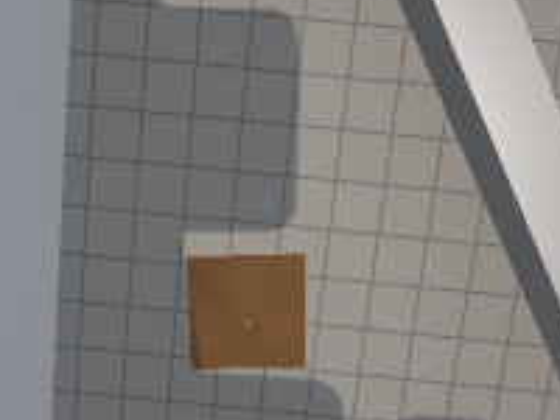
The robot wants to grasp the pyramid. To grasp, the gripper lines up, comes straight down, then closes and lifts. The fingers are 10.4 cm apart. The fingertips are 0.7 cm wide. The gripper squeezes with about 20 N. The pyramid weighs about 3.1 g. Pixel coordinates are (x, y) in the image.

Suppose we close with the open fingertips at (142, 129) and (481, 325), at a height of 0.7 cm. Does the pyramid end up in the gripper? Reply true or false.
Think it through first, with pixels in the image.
Way in: clear.
Between the pads: nothing. They close 1.6 cm to the side of it.
Answer: false
